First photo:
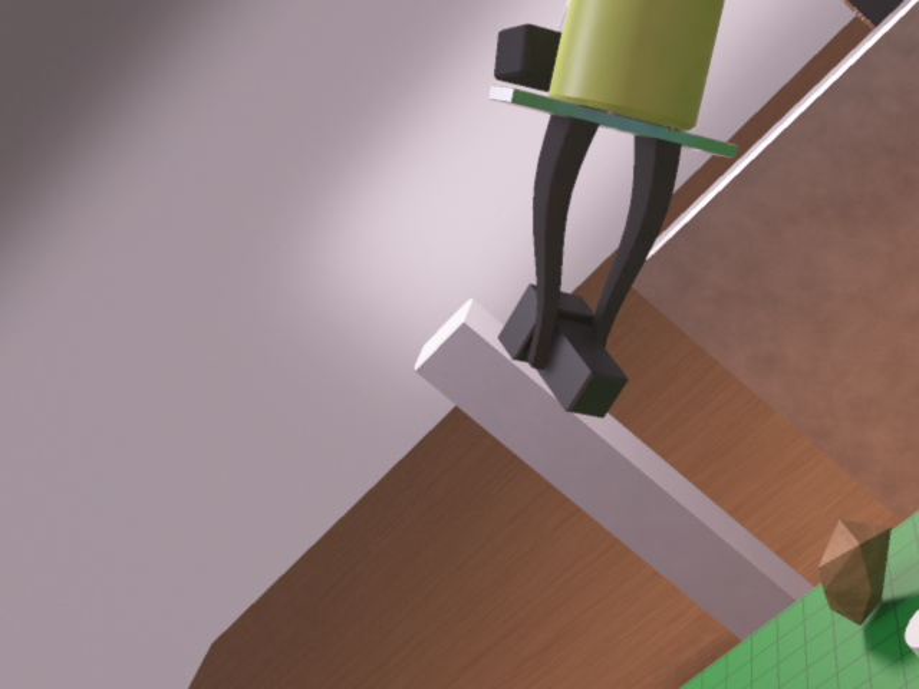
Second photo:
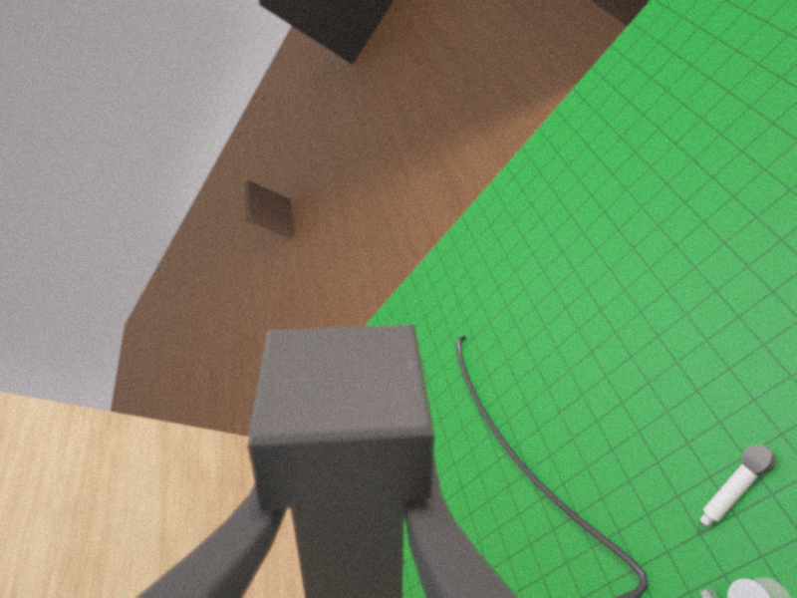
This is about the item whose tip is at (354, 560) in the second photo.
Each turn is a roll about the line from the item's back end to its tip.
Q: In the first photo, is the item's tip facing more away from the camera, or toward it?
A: Toward

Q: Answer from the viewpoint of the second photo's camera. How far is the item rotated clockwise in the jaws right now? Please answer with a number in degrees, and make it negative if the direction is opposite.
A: -4

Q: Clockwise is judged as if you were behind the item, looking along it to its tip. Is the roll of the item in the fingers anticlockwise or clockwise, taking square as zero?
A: Anticlockwise
